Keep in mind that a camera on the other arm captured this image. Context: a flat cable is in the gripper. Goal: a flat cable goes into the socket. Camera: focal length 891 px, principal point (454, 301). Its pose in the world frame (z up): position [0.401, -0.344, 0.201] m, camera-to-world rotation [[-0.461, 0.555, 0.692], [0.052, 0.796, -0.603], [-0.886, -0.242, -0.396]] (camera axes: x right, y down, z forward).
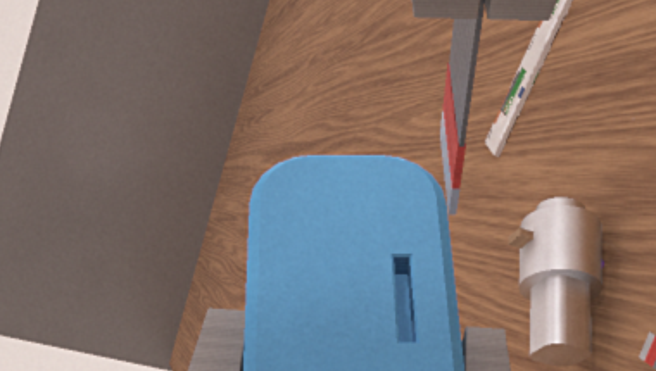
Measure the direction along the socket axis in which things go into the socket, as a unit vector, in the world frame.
[0.93, -0.09, -0.37]
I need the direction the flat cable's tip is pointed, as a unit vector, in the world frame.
[0.92, -0.10, -0.39]
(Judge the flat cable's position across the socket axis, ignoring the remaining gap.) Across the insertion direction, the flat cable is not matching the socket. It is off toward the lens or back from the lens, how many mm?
Back from the lens, 4.6 mm.
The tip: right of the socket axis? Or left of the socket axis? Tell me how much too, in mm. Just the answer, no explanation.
Right, 2.8 mm
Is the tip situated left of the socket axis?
No
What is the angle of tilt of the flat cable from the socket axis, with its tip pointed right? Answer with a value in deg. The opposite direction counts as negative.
1
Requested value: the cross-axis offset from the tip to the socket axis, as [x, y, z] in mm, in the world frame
[1.6, 4.2, 3.0]
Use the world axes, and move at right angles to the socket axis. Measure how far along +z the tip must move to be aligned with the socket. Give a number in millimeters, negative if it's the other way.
3.0
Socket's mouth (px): (404, 297)
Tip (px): (447, 173)
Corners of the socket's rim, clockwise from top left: (393, 255), (409, 255), (416, 340), (399, 341)
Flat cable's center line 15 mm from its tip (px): (461, 63)
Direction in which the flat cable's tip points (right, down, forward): [-0.09, 0.52, 0.85]
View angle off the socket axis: 33°
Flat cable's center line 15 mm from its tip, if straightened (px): (465, 62)
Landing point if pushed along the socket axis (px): (433, 267)
